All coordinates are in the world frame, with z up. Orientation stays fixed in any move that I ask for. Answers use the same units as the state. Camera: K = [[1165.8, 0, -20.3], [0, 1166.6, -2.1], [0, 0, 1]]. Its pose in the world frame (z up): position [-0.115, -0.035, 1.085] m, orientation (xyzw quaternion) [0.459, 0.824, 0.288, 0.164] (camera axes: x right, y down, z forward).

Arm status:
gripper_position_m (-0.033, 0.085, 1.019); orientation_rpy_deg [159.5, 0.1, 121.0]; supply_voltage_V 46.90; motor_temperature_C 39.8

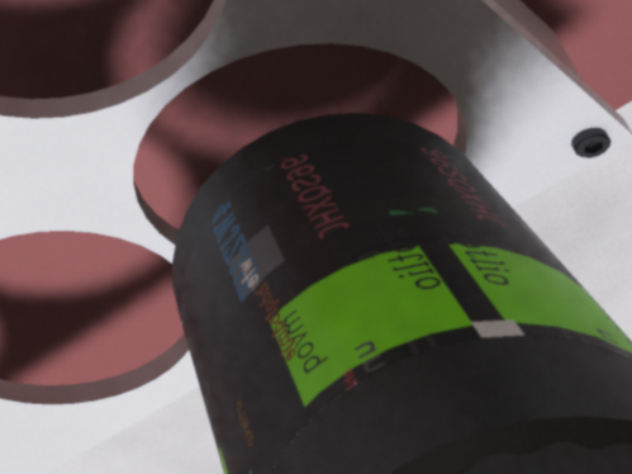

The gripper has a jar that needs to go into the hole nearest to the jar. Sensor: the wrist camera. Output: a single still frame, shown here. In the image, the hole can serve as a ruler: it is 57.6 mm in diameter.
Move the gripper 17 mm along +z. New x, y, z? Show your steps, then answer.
Now at (-0.033, 0.085, 1.019)
Move by (0.000, 0.000, 0.017)
x: -0.033 + 0.000 = -0.033
y: 0.085 + 0.000 = 0.085
z: 1.019 + 0.017 = 1.036
Final answer: (-0.033, 0.085, 1.036)

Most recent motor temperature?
39.8 C
